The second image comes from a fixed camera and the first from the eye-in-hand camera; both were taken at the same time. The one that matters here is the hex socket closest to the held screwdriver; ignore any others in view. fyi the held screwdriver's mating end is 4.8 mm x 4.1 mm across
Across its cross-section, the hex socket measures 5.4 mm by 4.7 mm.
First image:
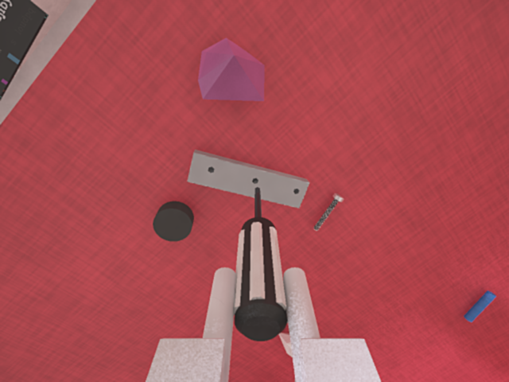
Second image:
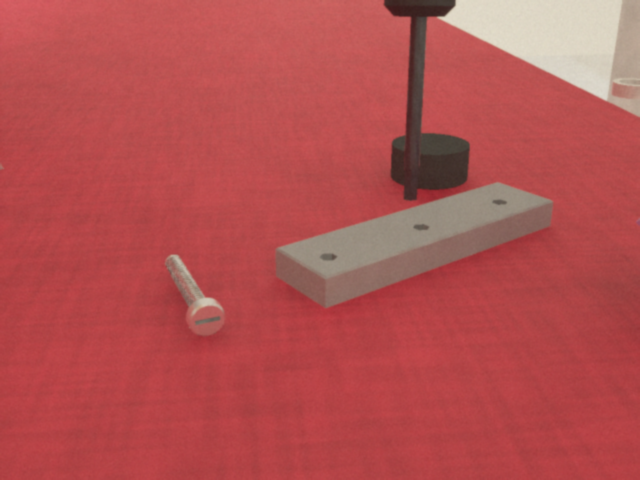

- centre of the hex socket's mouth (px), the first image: [255, 180]
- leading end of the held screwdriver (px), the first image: [257, 189]
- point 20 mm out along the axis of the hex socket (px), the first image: [258, 190]
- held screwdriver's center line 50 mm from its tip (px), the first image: [258, 225]
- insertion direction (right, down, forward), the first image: [-0.10, -0.39, 0.91]
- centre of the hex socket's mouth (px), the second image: [421, 227]
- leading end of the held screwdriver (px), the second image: [410, 199]
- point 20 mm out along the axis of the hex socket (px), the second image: [424, 165]
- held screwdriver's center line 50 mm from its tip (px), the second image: [418, 29]
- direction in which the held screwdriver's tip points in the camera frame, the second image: [-0.01, 0.95, 0.30]
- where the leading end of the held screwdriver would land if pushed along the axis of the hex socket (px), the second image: [408, 225]
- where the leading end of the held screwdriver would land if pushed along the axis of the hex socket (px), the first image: [256, 185]

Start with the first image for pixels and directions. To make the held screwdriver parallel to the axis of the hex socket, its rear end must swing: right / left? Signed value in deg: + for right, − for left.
6

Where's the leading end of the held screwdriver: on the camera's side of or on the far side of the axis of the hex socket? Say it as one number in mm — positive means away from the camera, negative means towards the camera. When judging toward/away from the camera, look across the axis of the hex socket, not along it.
4.0

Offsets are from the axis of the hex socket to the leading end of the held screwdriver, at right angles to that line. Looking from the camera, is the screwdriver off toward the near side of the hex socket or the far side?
Far side

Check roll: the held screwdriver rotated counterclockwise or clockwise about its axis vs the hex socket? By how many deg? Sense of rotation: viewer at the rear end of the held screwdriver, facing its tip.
Can't tell exactly from this view: somewhere between 3° clockwise and 32° counterclockwise. I'd look again from closer, or from another side.

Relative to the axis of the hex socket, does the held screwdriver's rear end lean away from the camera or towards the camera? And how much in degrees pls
away, 1°

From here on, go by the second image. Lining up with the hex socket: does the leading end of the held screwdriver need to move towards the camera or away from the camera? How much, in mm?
towards, 1.2 mm
